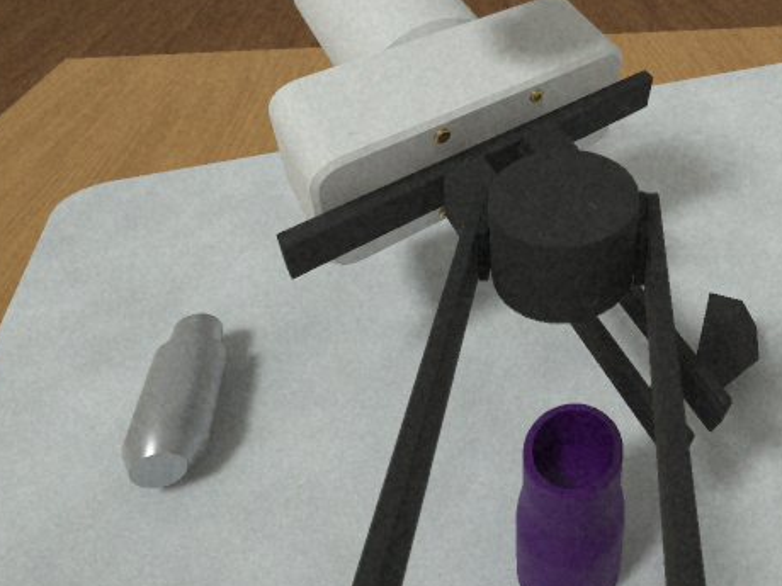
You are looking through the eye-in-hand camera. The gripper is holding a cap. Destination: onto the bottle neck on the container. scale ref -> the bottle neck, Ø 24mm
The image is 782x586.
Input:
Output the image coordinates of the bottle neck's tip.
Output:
(573, 447)
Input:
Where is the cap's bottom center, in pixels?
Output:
(563, 266)
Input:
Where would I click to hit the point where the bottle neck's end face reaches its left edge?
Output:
(525, 447)
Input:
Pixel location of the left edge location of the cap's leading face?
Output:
(492, 266)
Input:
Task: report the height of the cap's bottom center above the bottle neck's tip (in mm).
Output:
56 mm
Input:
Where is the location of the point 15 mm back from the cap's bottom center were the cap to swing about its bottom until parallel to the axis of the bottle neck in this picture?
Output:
(565, 207)
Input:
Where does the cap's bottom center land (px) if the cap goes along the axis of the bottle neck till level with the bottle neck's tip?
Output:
(558, 449)
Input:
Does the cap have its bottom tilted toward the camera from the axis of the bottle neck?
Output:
No
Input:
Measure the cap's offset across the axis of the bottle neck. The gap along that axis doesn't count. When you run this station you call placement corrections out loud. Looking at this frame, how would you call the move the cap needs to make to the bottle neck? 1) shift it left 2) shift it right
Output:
2
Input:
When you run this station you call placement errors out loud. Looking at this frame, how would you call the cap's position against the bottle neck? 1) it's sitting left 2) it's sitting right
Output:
1
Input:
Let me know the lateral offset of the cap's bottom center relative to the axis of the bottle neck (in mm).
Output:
4 mm
